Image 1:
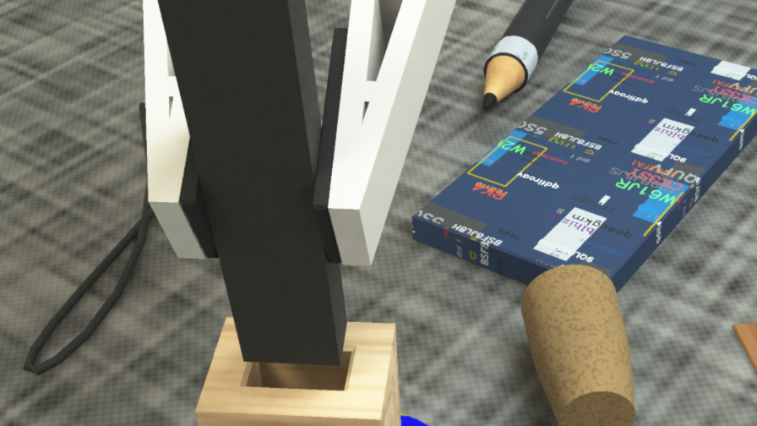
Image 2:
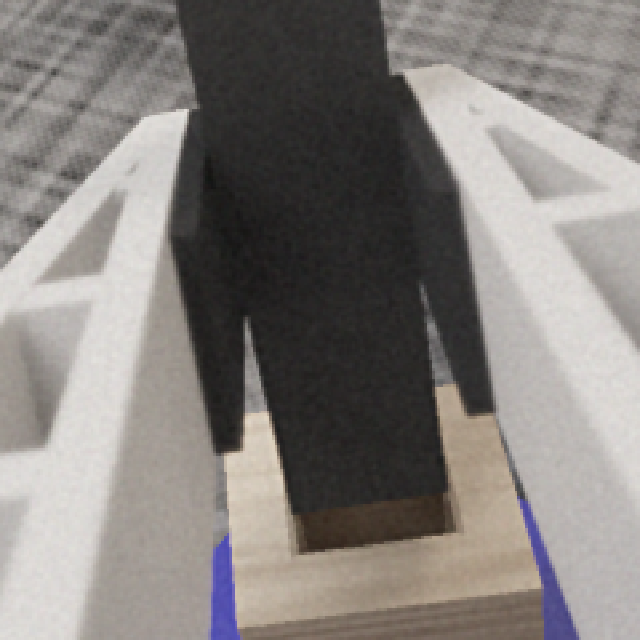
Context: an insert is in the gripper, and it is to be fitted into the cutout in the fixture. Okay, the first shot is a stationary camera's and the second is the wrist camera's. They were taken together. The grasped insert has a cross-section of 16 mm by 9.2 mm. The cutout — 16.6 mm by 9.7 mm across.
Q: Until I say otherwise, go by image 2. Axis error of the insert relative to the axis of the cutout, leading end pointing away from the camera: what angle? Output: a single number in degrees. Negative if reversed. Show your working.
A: Leading end at x=364, y=468
50 mm back along its center line: x=288, y=57
If it were straight, that would be at x=302, y=123
The difference has a component of 75.3 px away from the camera
At about 8.25 px/mm, that's 75.3 / 8.25 = 9.1 mm
Its upper end leans asin(9.1 / 50) = 10° that way, so its leading end points towards the camera
Final answer: -10

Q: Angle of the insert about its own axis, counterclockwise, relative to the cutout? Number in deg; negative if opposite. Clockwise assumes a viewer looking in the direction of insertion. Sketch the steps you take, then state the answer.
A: Across its leading end, its midline runs from x=287, y=479 to x=441, y=457
Matched to the cutout, that would run from x=287, y=479 to x=441, y=457
So it's rolled about 0°
Final answer: 0
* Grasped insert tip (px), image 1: x=296, y=342
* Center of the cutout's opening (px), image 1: x=299, y=365
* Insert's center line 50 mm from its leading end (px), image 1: x=254, y=115
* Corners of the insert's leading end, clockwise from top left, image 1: x=253, y=319, x=347, y=323, x=340, y=367, x=243, y=362
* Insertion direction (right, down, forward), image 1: [0.05, 0.81, 0.58]
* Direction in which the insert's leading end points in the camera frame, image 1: [0.06, 0.69, 0.72]
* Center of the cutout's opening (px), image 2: x=368, y=495
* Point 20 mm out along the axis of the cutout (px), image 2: x=349, y=385
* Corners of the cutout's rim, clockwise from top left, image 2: x=286, y=464, x=436, y=443, x=457, y=529, x=297, y=551
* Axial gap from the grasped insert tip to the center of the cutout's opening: 5.2 mm
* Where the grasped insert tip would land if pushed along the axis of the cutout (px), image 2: x=368, y=495
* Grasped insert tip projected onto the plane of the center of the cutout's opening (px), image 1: x=299, y=365
